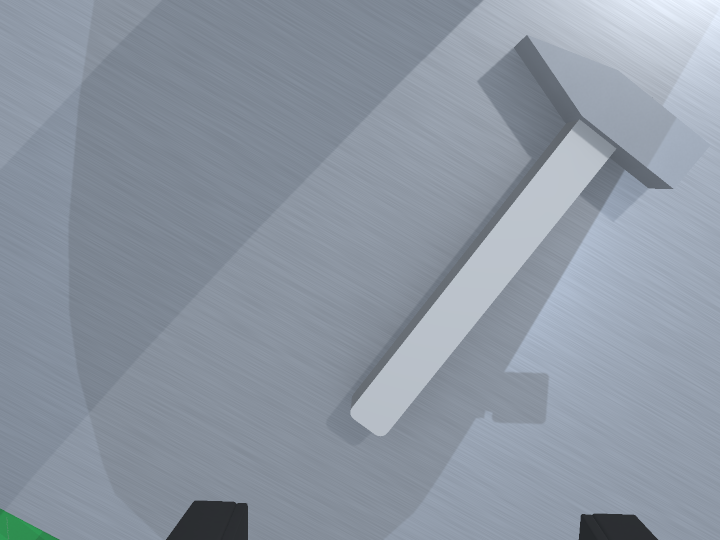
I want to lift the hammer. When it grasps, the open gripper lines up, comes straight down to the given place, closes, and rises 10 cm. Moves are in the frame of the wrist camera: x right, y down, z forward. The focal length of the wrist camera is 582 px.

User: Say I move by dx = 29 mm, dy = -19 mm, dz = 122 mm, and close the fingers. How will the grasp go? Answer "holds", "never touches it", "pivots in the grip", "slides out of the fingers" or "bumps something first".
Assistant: pivots in the grip

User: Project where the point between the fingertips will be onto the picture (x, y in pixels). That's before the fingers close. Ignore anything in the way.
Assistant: (454, 356)

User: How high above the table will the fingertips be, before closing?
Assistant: 11 mm
